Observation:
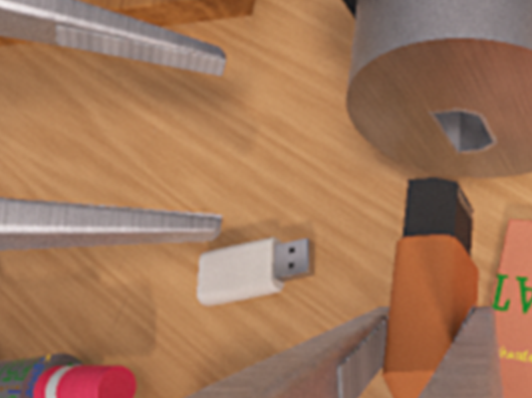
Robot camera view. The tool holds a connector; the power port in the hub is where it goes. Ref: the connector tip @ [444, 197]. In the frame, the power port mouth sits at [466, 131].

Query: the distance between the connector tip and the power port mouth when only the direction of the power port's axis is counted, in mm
27.3
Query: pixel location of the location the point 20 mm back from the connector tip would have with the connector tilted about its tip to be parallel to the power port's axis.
[440, 275]
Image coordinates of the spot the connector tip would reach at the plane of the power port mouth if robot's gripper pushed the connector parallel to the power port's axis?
[449, 101]
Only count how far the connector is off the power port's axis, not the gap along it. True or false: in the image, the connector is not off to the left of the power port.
False
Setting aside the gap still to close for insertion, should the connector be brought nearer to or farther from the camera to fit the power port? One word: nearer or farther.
farther
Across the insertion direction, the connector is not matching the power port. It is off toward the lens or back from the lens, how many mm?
Toward the lens, 14.1 mm.
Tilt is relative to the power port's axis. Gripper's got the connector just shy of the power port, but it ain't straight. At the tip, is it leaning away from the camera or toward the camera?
Away
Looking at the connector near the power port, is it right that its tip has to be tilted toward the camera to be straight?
Yes
